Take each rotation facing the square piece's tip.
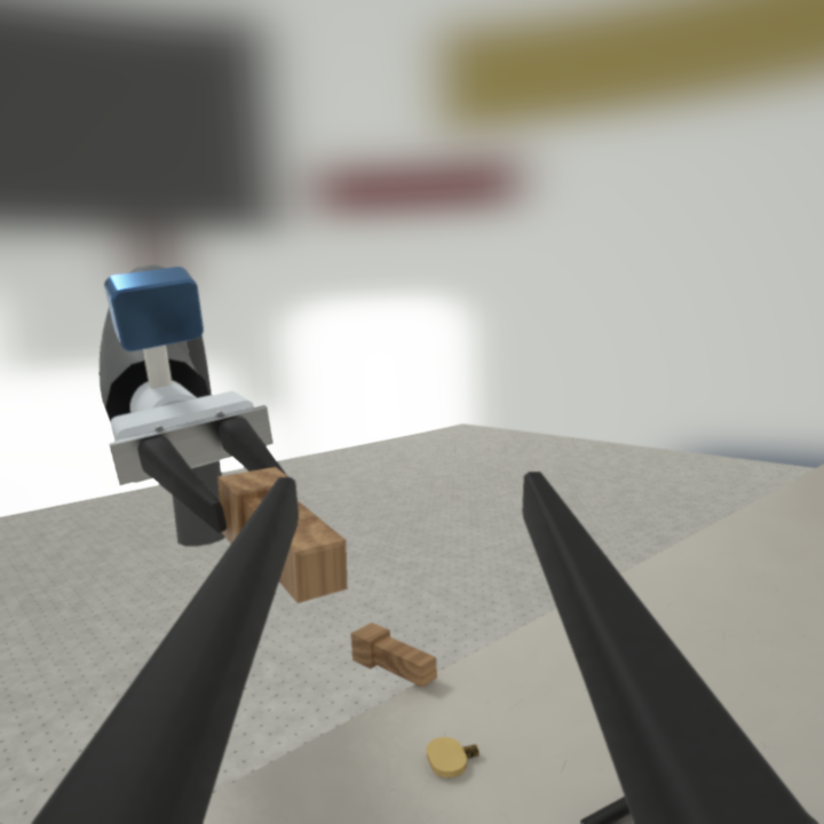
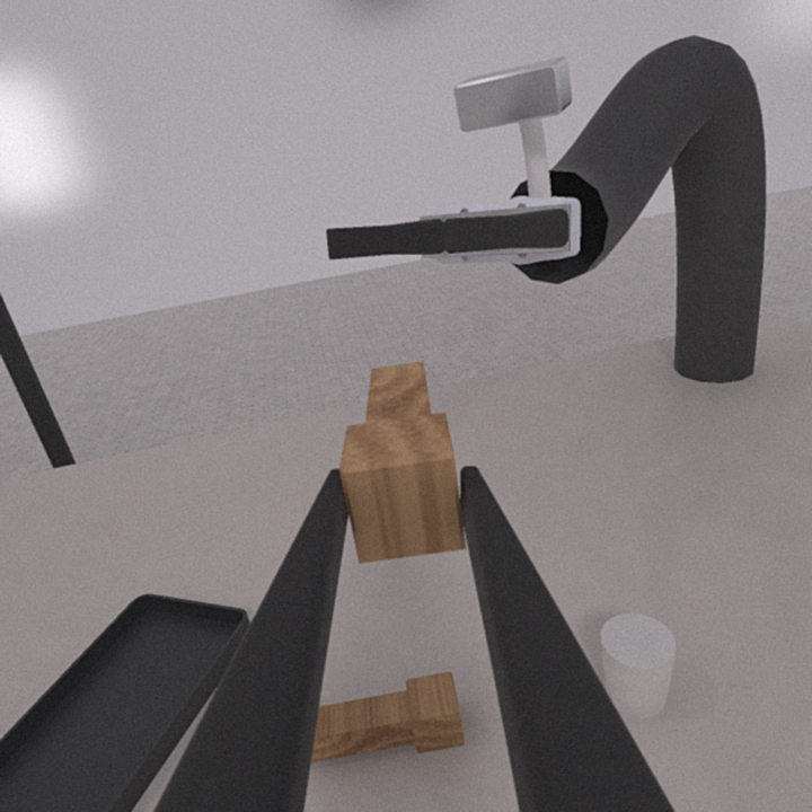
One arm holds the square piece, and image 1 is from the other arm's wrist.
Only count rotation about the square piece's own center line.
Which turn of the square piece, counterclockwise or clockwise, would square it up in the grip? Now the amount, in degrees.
7 deg counterclockwise
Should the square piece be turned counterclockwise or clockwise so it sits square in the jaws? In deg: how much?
7 deg counterclockwise
